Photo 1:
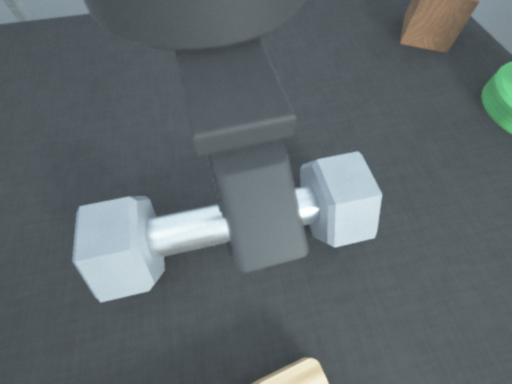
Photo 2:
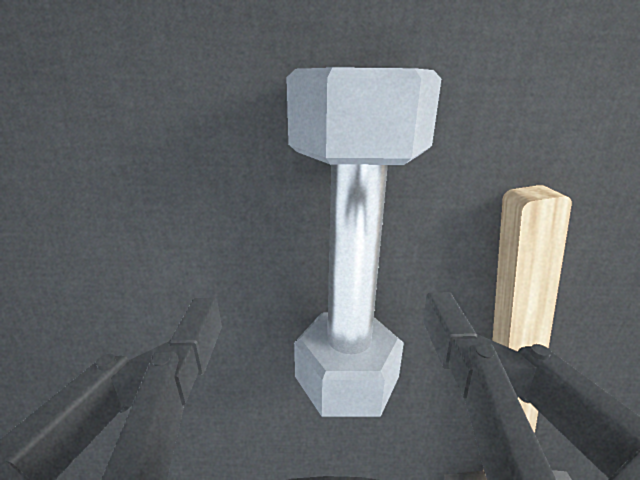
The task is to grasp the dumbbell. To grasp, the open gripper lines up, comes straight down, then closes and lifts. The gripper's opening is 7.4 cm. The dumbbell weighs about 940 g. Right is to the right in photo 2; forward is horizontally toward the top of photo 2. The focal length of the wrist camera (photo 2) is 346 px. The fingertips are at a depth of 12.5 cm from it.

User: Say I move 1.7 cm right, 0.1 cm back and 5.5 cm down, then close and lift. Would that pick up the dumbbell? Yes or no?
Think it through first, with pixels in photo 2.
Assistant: Open fingertips: (280, 247) and (426, 243)
Their height above the table: 1.6 cm
Way in: clear.
The fingers overlap it by 2.2 cm from their tips.
Width at the pads: 2.4 cm
Once gripped, the pads press on it head-on.
Weight: about 940 g
Center of mass: (353, 257), 0.1 cm horizontally from the middle of where it's gripped
The pads can hold that.
Answer: Yes

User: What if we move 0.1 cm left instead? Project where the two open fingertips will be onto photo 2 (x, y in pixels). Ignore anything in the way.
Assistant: (216, 312) and (420, 308)

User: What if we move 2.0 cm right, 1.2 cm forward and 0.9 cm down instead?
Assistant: (277, 271) and (476, 266)

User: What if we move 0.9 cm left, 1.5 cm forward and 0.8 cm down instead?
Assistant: (194, 265) and (397, 260)

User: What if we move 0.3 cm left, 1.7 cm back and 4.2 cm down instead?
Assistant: (239, 289) and (389, 285)

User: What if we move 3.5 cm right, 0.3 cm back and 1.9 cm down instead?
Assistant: (316, 291) and (495, 286)

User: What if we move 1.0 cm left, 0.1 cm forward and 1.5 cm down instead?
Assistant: (204, 288) and (389, 284)

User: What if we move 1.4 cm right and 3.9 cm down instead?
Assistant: (272, 261) and (431, 257)

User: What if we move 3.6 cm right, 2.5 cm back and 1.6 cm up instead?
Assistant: (319, 398) and (530, 393)
